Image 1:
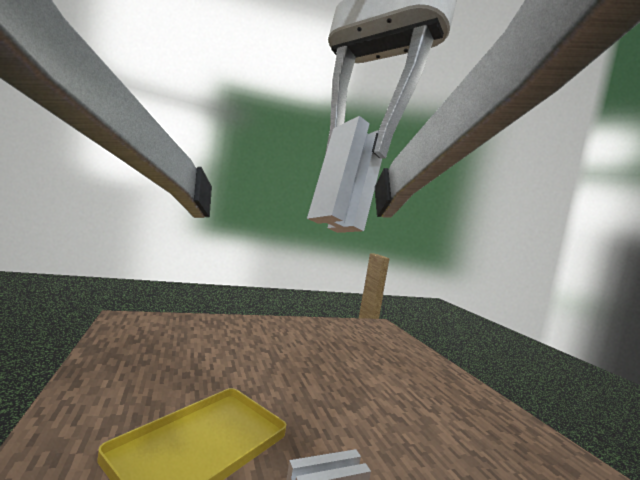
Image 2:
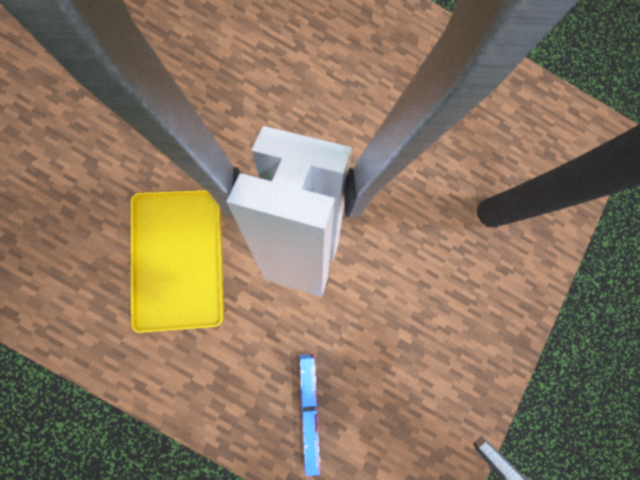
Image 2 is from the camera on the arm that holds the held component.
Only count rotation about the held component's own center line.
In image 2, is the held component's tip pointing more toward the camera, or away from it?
Away
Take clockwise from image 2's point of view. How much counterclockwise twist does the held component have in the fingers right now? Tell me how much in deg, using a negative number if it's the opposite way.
-19
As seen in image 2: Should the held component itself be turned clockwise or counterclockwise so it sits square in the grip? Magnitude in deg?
Counterclockwise, 19°
